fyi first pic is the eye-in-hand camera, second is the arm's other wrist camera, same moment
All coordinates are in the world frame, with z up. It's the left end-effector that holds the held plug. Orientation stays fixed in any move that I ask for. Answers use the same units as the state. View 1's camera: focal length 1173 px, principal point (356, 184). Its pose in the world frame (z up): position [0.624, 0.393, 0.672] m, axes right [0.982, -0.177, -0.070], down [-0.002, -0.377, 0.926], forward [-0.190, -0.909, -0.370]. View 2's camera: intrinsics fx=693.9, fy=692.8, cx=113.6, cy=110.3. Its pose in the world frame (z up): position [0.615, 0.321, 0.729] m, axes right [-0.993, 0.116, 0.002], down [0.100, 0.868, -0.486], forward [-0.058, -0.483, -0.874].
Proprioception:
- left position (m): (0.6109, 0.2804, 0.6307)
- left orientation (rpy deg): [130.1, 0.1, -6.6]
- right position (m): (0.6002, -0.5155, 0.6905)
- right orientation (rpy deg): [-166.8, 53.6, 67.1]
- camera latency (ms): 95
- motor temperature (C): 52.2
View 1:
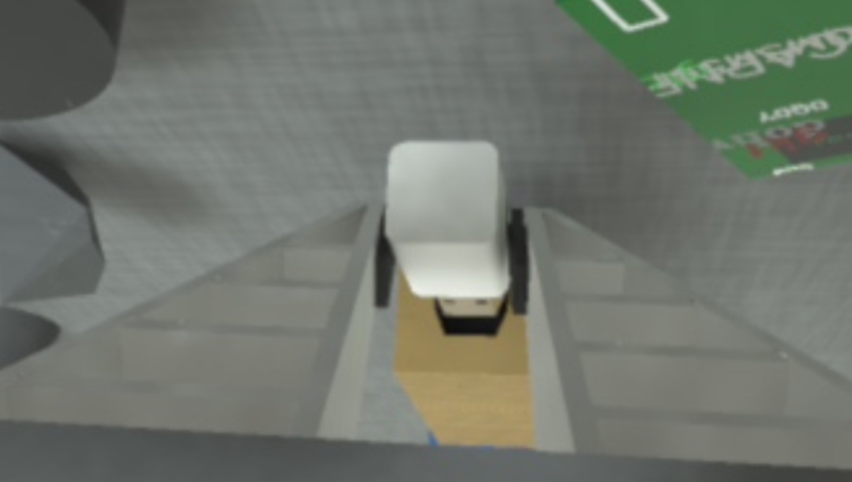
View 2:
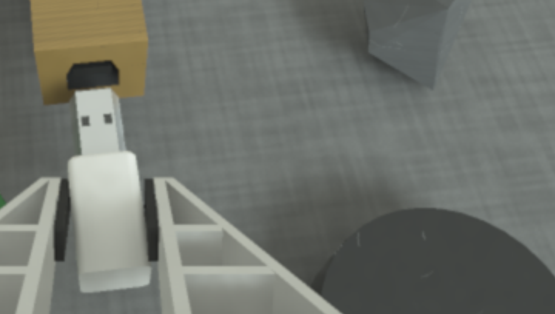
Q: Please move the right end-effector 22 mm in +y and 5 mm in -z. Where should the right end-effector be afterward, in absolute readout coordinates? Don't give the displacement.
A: (0.6002, -0.4935, 0.6855)
